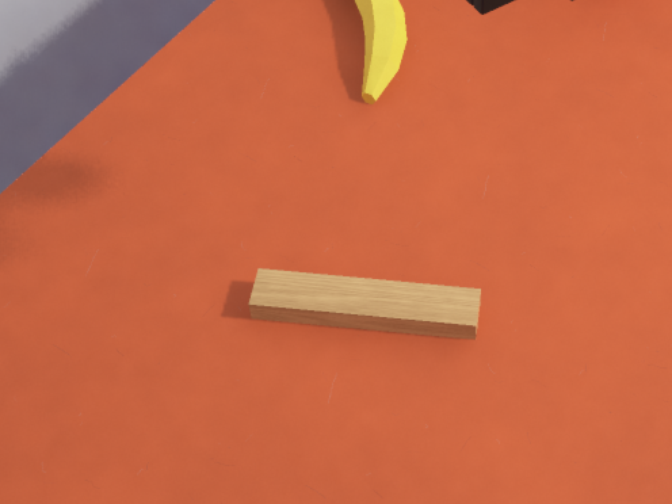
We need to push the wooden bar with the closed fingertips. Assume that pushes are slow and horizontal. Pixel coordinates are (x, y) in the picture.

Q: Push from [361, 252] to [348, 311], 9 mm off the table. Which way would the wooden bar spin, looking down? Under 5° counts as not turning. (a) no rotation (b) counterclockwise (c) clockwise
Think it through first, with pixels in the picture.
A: In the picture, it goes mostly down.
The center of mass is at [366, 303].
The push's line passes left of the center of mass.
Pushing down, left of the center of mass, turns it counterclockwise.
Answer: b
